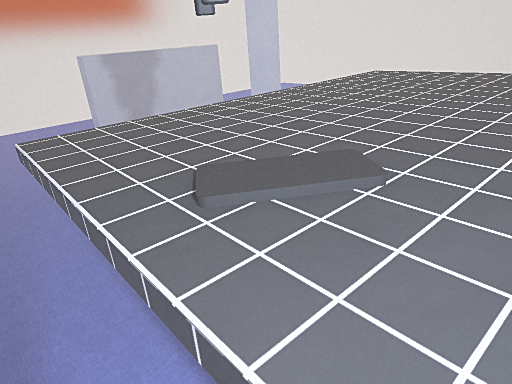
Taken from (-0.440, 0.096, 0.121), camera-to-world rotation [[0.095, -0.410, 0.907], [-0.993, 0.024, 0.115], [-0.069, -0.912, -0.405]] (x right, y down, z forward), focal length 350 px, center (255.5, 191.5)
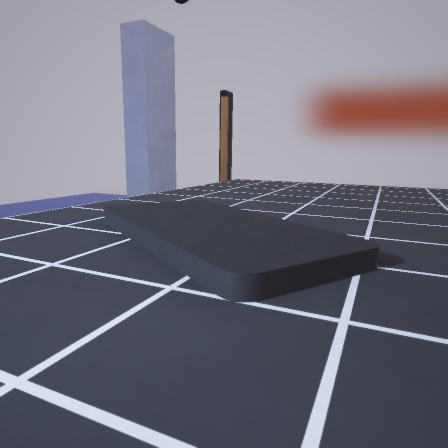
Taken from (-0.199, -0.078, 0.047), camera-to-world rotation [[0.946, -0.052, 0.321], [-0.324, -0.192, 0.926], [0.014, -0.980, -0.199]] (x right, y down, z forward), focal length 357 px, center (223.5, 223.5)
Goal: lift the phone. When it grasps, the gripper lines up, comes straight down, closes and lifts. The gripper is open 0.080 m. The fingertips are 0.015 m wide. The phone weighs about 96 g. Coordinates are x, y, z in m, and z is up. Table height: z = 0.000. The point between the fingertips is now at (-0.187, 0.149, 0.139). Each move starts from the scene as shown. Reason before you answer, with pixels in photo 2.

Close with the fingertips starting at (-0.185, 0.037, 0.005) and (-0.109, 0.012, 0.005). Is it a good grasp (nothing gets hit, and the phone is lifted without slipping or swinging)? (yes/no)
Open fingertips: (150, 279) and (388, 281)
Their height above the table: 0.005 m
Way in: clear.
The fingers overlap it by 0.005 m from their tips.
They meet a corner or a slope.
That's too steep for friction to hold.
Answer: no

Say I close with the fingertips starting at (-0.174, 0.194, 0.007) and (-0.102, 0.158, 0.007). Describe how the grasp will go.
Open fingertips: (138, 205) and (244, 208)
Their height above the table: 0.007 m
Way in: clear.
The fingers overlap it by 0.003 m from their tips.
They meet a corner or a slope.
That's too steep for friction to hold.
Answer: It slips out as the fingers close.
